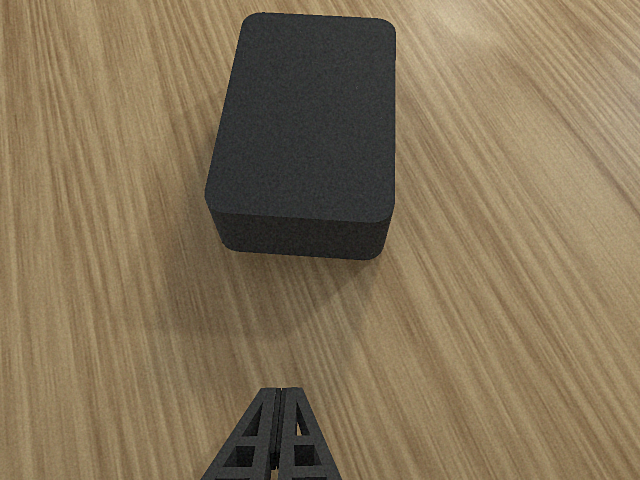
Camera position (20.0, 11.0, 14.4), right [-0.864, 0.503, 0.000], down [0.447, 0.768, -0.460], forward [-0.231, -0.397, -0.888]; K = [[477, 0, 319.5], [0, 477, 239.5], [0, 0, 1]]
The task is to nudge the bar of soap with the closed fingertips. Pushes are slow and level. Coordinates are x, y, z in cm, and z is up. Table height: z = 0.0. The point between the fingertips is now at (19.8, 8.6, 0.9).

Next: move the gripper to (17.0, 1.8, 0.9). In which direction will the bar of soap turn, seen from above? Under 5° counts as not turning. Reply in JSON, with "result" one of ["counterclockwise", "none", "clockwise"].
{"result": "clockwise"}
